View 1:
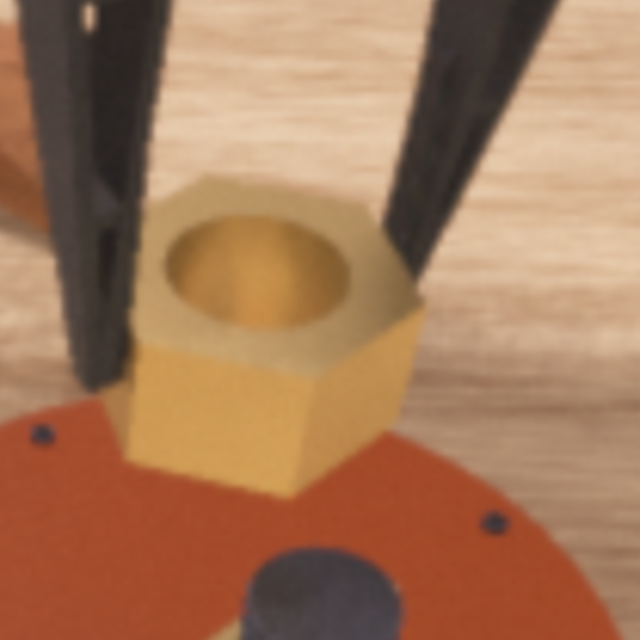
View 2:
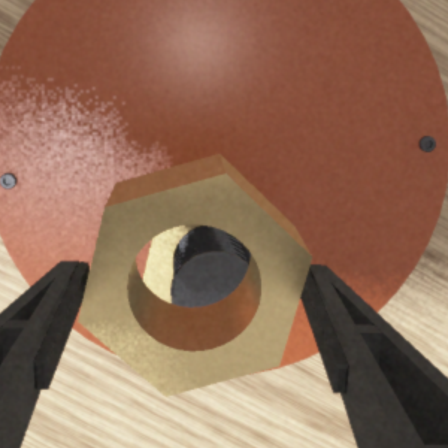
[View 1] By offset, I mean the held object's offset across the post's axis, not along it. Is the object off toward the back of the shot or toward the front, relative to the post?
Toward the back
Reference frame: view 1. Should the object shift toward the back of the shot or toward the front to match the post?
Toward the front
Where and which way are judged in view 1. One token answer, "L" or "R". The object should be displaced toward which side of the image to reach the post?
R
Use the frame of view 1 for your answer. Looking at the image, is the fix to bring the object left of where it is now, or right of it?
The fix is to bring it right.
